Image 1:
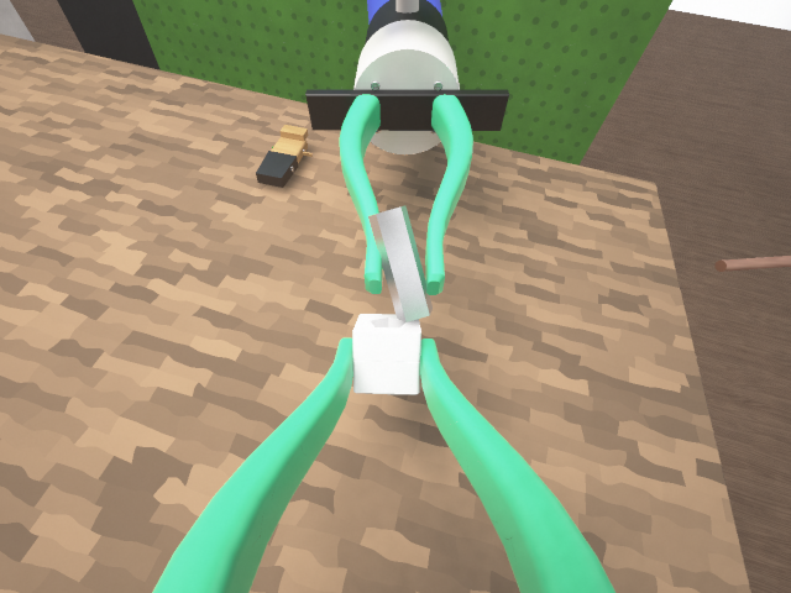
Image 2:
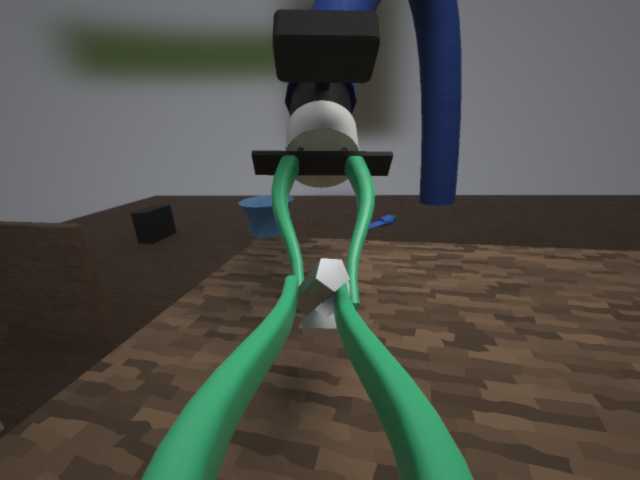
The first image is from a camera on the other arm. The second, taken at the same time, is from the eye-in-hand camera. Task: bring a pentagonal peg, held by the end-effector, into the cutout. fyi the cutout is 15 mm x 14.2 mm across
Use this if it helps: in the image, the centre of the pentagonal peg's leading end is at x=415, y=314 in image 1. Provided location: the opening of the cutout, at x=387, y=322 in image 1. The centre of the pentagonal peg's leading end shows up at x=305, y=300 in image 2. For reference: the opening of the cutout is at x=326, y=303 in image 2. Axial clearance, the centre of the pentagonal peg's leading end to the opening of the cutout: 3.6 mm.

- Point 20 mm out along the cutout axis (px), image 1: x=388, y=272
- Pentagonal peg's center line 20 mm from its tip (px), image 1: x=402, y=265
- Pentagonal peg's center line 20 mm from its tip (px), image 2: x=317, y=289
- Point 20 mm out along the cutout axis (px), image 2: x=328, y=292
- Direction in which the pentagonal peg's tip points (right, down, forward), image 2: [-0.28, 0.47, 0.84]
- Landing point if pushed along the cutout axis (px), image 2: x=306, y=302
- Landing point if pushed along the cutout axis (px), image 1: x=415, y=323
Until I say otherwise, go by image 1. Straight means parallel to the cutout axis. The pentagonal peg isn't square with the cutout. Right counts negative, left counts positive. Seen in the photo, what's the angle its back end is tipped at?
16.3°
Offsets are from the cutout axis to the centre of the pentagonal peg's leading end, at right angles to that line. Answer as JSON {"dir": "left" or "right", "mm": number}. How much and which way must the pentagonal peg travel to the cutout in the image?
{"dir": "left", "mm": 10.8}
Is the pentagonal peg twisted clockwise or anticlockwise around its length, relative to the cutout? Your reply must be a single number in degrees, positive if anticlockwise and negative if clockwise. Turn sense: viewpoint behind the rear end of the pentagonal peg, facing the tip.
5.5
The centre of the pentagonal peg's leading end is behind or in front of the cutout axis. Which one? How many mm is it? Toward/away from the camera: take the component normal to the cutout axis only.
0.0 mm
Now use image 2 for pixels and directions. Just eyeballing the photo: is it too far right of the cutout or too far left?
It's too far left.
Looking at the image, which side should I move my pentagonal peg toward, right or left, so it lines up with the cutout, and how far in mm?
Right, 10.8 mm
